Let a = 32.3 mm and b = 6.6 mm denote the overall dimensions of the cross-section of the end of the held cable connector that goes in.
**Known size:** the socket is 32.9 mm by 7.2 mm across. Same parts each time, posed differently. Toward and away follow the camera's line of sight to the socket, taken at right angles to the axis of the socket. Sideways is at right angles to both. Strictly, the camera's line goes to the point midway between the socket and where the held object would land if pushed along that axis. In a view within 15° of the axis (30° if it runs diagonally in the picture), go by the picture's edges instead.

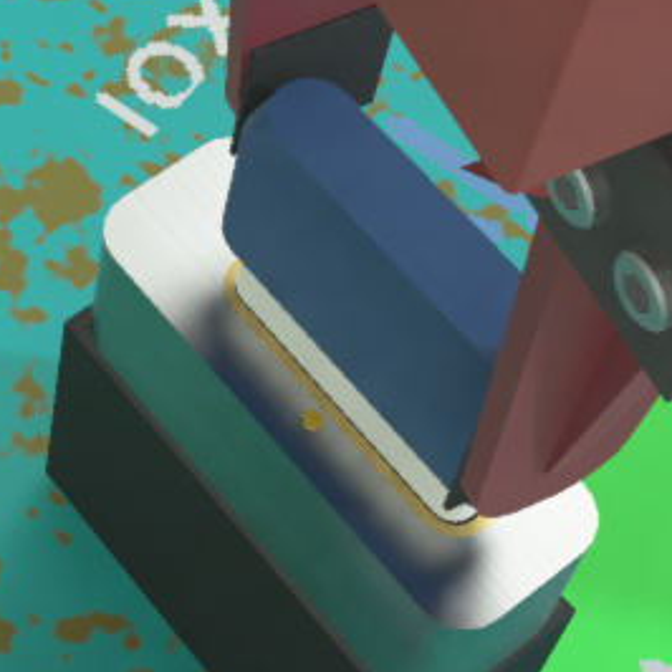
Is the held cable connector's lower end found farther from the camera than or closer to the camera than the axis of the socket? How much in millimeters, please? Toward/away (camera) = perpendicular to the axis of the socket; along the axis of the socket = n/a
closer, 0.1 mm
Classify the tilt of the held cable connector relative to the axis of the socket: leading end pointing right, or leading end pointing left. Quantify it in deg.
left, 0.1°
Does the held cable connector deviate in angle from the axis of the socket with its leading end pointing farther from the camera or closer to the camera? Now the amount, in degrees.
closer, 0.2°
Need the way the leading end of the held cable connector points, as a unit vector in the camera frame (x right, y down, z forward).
[-0.02, 0.62, 0.79]

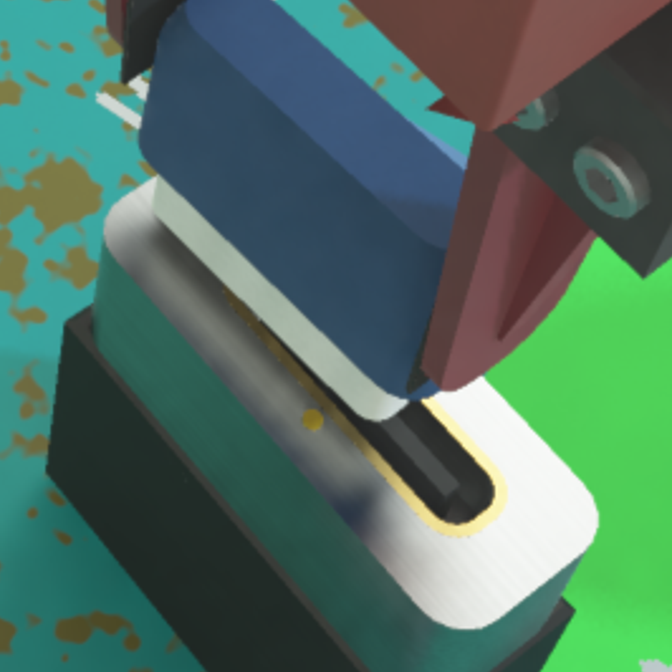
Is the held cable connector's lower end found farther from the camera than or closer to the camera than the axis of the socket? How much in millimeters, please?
farther, 4.7 mm
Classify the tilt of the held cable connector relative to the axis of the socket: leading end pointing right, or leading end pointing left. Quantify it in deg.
left, 1.3°
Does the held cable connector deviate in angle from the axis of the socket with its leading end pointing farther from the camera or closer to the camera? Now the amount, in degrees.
closer, 4.6°
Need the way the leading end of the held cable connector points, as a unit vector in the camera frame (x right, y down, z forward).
[-0.07, 0.67, 0.74]

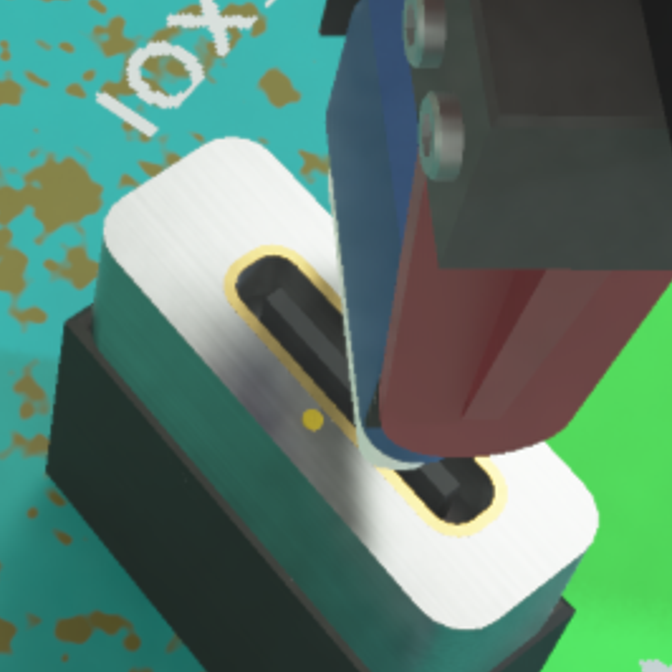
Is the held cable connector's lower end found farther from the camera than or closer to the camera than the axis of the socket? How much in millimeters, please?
farther, 2.3 mm
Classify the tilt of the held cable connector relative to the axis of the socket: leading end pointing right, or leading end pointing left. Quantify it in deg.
0.0°
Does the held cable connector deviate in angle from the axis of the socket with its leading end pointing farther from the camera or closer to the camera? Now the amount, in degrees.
0.0°
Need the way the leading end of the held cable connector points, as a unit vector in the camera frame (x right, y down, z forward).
[-0.02, 0.62, 0.79]
